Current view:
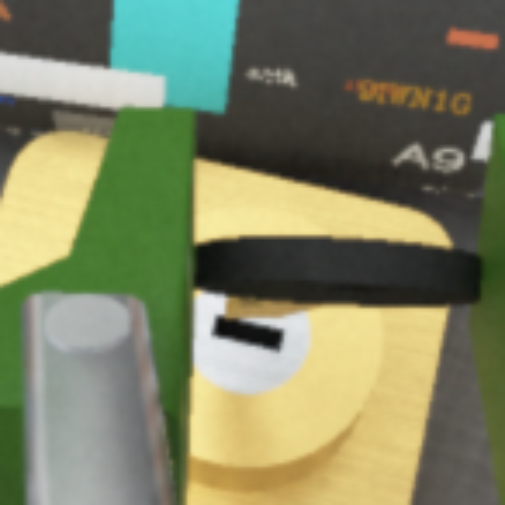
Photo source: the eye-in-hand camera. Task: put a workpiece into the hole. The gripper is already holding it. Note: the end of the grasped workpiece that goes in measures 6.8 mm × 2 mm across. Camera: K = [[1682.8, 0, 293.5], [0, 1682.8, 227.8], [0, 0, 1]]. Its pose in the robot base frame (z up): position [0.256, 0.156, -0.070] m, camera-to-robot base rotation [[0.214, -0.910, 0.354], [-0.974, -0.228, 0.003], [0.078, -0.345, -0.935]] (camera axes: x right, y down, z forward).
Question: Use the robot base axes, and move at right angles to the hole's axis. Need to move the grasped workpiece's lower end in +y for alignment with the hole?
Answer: no

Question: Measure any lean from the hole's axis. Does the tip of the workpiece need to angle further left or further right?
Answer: Further right

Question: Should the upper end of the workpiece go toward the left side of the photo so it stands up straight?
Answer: Yes

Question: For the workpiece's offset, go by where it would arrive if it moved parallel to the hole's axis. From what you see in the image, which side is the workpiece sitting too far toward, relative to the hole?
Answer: The left

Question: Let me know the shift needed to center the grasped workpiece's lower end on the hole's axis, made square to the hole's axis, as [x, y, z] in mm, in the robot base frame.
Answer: [2.5, -1.4, 0.0]

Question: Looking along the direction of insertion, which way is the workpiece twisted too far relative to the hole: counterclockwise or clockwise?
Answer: counterclockwise

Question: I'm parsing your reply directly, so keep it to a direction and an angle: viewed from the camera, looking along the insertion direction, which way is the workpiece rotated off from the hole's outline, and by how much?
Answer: counterclockwise 12°

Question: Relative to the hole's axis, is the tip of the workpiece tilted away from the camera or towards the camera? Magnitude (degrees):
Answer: 12° away

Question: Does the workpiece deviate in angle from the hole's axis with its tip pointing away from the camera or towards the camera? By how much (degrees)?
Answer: 12° away

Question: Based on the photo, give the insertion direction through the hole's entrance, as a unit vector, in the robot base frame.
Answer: [0.00, 0.00, -1.00]

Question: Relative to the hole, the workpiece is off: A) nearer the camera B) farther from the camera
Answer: A

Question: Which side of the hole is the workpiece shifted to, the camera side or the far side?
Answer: The camera side, 2.4 mm.

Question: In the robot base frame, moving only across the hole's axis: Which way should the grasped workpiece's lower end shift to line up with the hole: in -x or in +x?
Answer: +x

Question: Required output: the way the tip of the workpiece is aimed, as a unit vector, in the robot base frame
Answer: [0.20, 0.20, -0.96]
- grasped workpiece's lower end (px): (236,307)
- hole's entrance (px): (248,333)
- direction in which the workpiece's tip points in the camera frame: [-0.22, 0.11, 0.97]
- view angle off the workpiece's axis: 12°
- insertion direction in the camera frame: [-0.08, 0.35, 0.94]
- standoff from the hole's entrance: 15.4 mm
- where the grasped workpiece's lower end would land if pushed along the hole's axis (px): (229,352)
